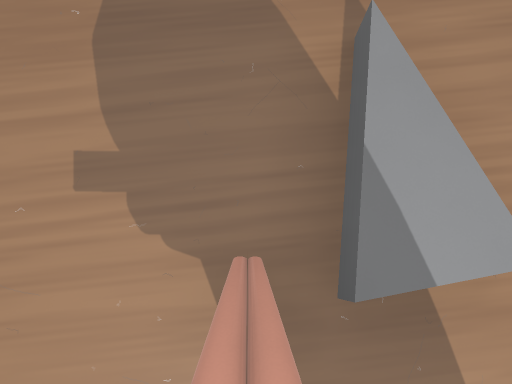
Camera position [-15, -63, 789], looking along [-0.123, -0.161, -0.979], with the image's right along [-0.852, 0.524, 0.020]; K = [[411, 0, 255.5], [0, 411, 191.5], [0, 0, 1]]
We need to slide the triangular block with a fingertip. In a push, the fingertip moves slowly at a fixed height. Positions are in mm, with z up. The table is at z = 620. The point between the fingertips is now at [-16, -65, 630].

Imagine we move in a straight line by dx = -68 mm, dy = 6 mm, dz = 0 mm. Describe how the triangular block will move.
It slides, and turns counterclockwise by about 20° (seen from above).

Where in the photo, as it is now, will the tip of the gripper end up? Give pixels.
[400, 193]

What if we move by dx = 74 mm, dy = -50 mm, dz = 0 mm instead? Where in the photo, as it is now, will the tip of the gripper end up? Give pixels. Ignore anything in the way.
[11, 259]

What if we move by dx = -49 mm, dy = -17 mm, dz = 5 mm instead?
[332, 165]

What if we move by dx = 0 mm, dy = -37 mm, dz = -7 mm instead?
[200, 193]

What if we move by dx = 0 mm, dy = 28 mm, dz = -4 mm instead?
[285, 334]
